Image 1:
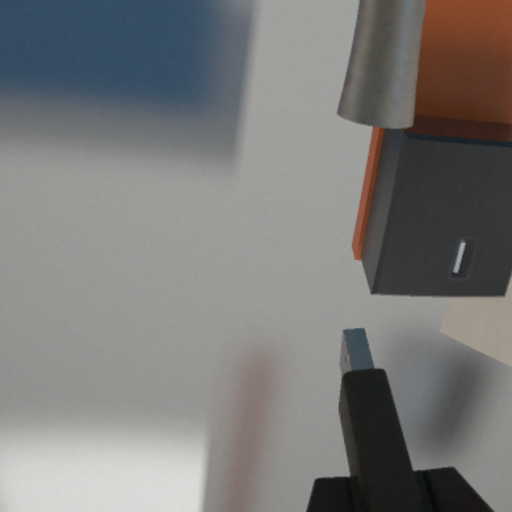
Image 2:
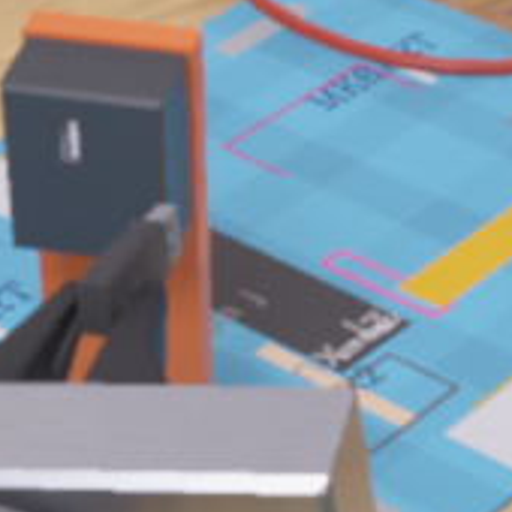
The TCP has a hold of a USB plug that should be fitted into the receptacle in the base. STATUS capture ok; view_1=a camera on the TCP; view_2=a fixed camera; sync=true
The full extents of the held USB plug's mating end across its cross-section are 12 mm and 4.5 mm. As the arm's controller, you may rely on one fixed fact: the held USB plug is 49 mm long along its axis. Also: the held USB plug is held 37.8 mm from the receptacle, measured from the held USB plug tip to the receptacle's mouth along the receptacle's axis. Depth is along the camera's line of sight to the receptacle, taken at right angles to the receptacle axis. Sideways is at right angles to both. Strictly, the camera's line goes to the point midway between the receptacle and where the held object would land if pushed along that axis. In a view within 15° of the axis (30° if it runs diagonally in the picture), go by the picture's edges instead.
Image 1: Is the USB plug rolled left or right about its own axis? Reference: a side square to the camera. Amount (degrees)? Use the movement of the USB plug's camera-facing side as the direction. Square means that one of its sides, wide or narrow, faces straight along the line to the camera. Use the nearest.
right, 12°
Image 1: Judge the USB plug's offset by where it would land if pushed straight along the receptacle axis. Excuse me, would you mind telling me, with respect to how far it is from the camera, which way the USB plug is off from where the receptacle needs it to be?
Too near the camera
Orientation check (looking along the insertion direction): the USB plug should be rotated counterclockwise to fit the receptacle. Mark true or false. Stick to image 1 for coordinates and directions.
False
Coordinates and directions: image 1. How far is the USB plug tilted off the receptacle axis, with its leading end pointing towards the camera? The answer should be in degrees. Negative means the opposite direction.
12
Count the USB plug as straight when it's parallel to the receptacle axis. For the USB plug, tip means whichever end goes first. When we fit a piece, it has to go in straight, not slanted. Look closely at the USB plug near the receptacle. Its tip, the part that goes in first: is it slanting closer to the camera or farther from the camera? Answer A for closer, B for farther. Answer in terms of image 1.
A
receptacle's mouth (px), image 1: (463, 259)
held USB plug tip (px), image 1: (351, 346)
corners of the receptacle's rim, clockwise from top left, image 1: (460, 239), (476, 239), (466, 277), (450, 277)
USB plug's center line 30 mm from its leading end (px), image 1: (377, 464)
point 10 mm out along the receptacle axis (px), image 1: (474, 275)
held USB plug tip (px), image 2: (170, 228)
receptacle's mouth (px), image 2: (69, 141)
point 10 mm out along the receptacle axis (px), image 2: (58, 162)
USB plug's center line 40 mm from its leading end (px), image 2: (109, 294)
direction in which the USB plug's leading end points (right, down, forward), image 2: [0.26, -0.45, 0.86]
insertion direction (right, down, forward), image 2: [0.18, -0.61, 0.77]
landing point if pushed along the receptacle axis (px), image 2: (209, 145)
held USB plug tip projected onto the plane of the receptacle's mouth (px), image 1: (336, 263)
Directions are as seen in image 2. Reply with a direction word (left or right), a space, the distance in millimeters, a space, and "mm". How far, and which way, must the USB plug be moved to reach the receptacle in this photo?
left 30.7 mm
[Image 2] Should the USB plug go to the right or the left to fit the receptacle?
It should go to the left.
